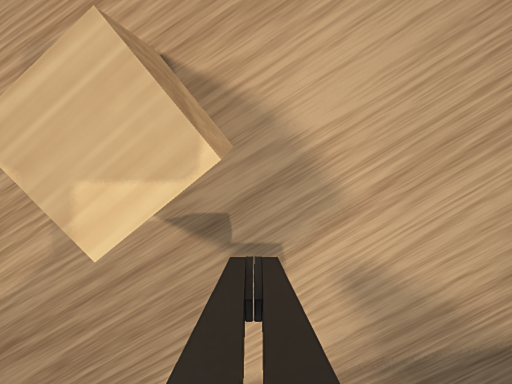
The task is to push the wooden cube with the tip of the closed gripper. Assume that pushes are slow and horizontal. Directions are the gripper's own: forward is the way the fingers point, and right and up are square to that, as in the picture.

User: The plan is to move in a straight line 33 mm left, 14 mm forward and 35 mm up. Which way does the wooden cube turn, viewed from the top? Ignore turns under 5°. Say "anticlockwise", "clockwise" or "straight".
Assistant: anticlockwise

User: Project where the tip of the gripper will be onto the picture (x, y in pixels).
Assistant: (144, 149)

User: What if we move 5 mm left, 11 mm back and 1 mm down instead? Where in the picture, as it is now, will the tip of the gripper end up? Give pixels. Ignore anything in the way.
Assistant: (236, 297)

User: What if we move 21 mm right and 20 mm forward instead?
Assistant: (308, 227)

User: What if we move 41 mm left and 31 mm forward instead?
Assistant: (155, 209)
